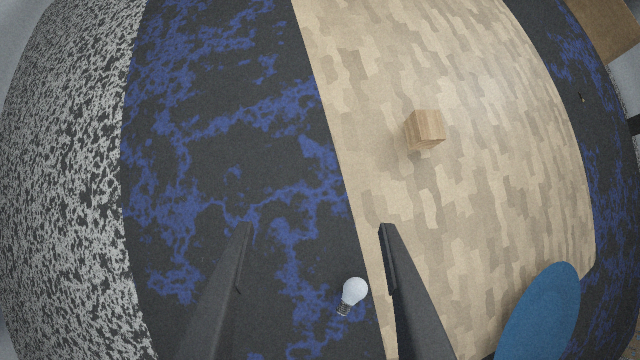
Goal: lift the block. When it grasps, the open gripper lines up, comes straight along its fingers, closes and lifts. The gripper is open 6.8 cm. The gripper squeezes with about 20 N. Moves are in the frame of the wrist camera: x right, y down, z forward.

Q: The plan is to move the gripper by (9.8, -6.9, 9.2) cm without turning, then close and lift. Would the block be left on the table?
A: No

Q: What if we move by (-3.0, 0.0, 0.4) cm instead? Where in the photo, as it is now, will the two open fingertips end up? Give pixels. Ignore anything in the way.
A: (208, 222) and (324, 226)

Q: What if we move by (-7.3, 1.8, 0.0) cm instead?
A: (151, 246) and (246, 258)
